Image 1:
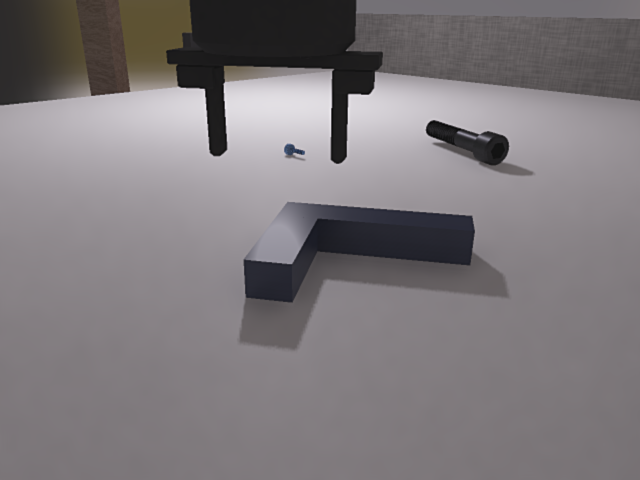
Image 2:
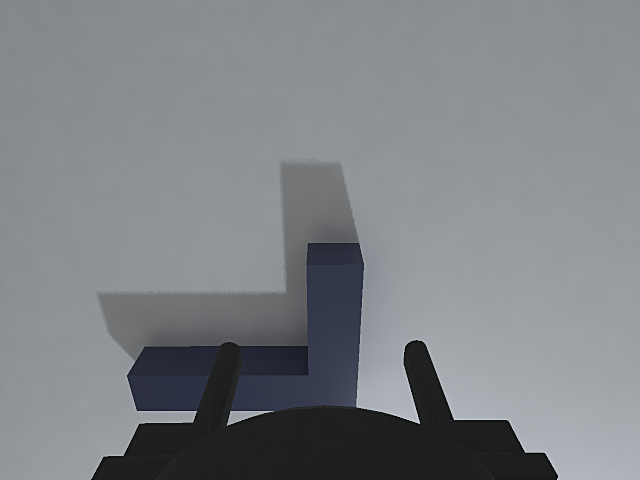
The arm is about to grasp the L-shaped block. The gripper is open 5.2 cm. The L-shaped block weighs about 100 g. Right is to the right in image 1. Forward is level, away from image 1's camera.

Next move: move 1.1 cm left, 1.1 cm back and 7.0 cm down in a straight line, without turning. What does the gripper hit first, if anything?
Nothing
